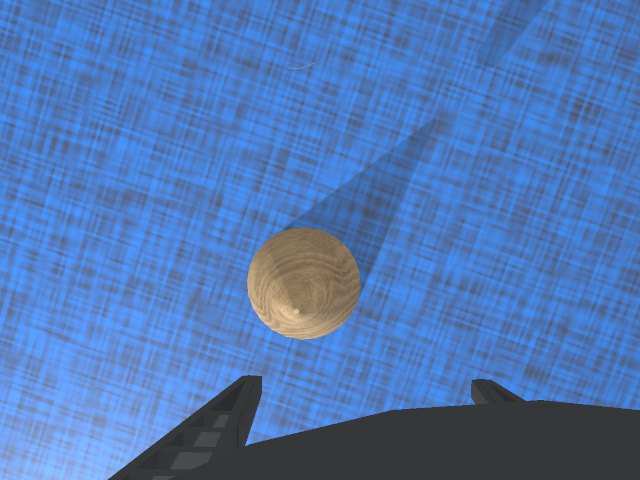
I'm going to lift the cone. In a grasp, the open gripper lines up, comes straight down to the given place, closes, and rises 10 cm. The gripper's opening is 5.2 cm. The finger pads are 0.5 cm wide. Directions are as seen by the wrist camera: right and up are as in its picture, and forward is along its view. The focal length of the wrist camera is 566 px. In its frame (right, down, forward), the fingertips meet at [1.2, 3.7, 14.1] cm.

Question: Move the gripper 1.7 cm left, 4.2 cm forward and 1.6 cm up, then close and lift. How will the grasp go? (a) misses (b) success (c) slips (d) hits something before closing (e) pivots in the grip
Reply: b

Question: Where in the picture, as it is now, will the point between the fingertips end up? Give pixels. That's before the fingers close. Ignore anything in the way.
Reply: [304, 304]

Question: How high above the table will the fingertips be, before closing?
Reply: 2.9 cm

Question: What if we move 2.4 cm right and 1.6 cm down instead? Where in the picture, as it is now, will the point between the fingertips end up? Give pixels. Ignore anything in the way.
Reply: [462, 450]

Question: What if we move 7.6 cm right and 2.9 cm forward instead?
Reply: [610, 361]
